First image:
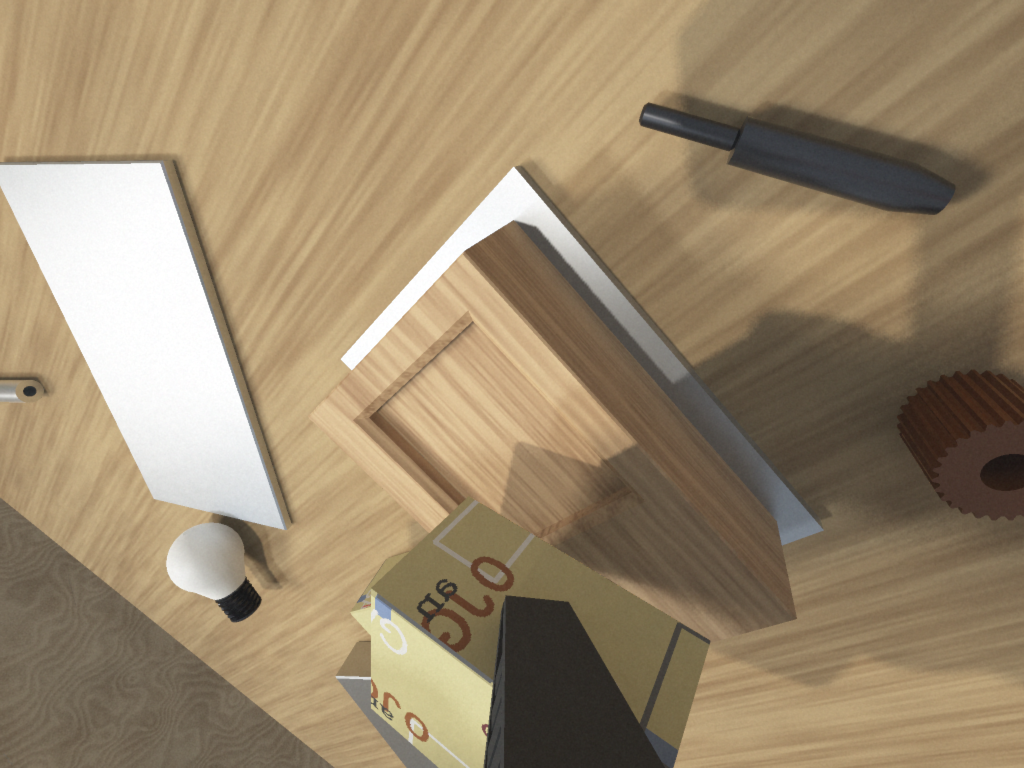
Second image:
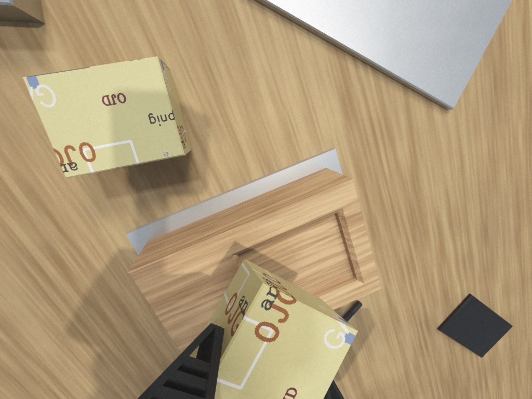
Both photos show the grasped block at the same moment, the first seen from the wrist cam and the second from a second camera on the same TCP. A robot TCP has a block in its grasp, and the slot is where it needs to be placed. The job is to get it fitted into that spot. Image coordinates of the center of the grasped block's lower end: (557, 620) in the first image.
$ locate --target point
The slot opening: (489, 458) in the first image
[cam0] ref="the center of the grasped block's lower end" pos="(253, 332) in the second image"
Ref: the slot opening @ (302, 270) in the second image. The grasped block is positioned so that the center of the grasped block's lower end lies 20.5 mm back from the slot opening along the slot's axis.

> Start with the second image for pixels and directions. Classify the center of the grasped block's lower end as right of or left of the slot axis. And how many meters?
0.026 m left
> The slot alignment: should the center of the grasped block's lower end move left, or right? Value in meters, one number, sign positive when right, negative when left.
0.026
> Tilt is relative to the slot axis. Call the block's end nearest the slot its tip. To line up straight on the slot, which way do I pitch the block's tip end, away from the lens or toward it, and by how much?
Toward the lens, 10.0°
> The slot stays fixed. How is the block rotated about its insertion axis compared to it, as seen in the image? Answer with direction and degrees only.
counterclockwise 35.2 degrees
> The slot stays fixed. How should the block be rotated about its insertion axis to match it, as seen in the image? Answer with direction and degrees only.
clockwise 35.2 degrees
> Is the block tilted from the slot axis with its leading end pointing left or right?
Left
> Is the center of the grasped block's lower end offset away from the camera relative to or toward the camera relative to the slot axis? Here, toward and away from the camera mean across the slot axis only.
Away
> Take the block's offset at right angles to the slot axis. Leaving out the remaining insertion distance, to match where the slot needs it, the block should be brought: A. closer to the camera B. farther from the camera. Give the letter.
A
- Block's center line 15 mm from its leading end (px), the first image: (514, 689)
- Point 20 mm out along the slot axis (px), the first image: (451, 523)
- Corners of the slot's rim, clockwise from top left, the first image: (364, 422), (469, 324), (631, 498), (505, 560)
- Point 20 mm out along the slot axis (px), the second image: (318, 299)
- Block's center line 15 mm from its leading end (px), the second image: (265, 359)
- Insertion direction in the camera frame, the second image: [-0.16, -0.28, 0.94]
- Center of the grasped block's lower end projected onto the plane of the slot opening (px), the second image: (248, 297)
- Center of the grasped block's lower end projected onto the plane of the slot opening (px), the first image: (578, 539)
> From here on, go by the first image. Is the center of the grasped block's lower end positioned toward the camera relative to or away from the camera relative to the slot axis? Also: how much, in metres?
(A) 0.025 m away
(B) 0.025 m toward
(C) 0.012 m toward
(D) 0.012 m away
D
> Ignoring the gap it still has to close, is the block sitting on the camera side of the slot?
No
